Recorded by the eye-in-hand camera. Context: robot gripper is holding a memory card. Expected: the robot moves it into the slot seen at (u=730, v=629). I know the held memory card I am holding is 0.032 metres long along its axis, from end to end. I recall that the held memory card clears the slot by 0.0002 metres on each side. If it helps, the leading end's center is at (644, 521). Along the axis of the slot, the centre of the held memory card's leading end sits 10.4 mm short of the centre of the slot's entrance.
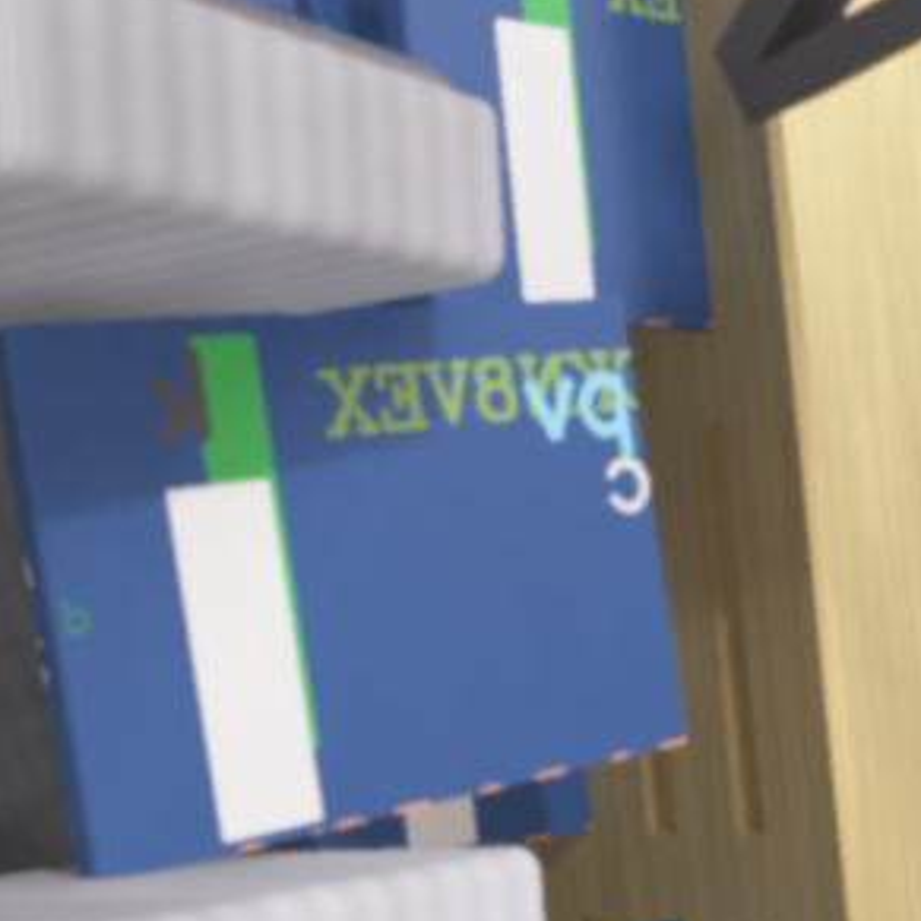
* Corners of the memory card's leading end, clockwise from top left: (599, 302), (622, 296), (689, 741), (666, 741)
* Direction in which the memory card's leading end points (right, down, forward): [0.69, -0.14, 0.71]
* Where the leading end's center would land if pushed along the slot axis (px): (782, 512)

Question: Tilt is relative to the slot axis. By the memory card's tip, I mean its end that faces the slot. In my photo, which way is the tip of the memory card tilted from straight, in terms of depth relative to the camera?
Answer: Toward the camera

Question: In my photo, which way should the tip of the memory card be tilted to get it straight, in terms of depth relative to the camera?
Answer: Away from the camera

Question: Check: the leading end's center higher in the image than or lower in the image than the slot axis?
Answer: Higher

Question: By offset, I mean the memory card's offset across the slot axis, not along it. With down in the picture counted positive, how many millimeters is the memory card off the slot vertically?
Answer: -6.5 mm

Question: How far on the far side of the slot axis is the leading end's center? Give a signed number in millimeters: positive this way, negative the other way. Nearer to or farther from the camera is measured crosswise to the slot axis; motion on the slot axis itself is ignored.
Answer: -5.3

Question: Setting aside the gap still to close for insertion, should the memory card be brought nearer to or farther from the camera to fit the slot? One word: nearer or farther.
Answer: farther

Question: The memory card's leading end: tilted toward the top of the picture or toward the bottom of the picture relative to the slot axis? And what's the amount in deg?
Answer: 4 degrees up
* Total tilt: 5 degrees
